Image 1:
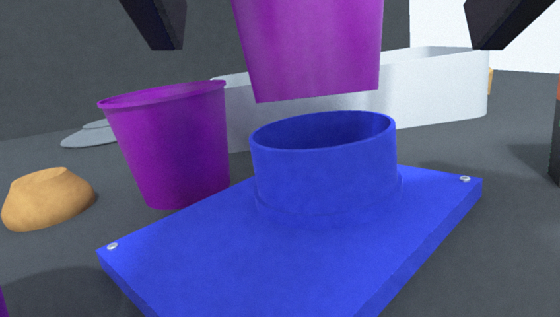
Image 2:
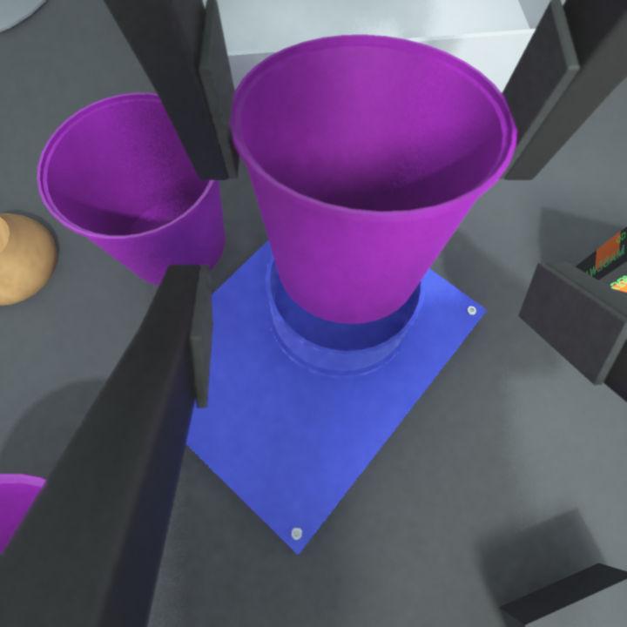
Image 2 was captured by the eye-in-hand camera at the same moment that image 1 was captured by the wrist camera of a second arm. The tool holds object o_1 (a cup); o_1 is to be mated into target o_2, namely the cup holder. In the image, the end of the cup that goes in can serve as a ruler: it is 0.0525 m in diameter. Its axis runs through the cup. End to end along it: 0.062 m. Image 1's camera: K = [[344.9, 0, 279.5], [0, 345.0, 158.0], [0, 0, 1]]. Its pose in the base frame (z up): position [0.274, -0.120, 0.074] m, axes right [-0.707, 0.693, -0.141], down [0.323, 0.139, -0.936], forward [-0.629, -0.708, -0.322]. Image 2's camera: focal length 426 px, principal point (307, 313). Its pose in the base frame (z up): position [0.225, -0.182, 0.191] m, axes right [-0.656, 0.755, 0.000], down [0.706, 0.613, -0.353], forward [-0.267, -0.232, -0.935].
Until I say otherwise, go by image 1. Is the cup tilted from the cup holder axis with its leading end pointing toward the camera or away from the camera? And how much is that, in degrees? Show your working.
If it were straight, the cup would be seen about 80° from end-on
It's seen about 90° from end-on
Its top leans 90 - 80 = 10° away from the camera, so its leading end points toward the camera
Answer: Toward, 10°
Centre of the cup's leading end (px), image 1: (315, 96)
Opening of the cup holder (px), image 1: (319, 127)
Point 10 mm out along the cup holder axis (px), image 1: (317, 105)
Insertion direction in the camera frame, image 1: [0.14, 0.94, 0.32]
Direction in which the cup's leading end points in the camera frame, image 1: [0.11, 0.98, 0.16]
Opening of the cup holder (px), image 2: (345, 278)
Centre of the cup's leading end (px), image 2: (347, 262)
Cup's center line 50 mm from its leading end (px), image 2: (365, 151)
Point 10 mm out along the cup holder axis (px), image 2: (347, 266)
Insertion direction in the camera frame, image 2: [0.00, 0.35, 0.94]
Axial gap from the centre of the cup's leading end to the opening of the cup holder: 13.7 mm
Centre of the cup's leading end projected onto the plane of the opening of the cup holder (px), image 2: (344, 278)
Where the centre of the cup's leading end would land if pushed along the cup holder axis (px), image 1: (319, 127)
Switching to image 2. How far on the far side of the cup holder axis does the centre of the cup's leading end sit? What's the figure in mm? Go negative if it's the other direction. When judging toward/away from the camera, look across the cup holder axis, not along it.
-0.1
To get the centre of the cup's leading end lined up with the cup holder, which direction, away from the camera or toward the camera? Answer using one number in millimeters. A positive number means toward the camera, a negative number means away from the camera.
-0.1
